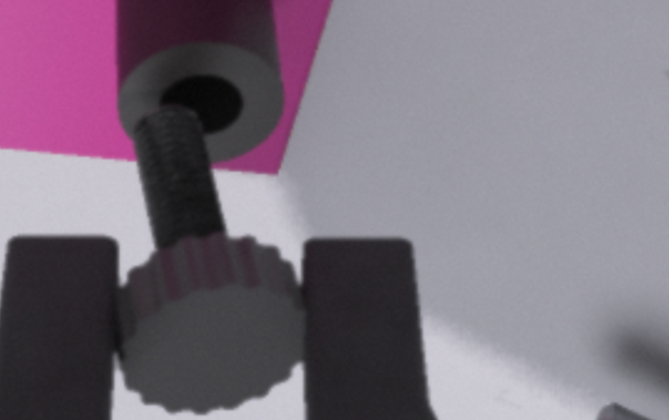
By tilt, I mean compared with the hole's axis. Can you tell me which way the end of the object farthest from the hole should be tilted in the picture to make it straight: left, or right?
Left
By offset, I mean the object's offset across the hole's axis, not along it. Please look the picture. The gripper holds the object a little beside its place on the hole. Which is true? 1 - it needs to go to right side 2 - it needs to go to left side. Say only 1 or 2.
1
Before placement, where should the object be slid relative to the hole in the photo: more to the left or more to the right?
It should be slid more to the right.
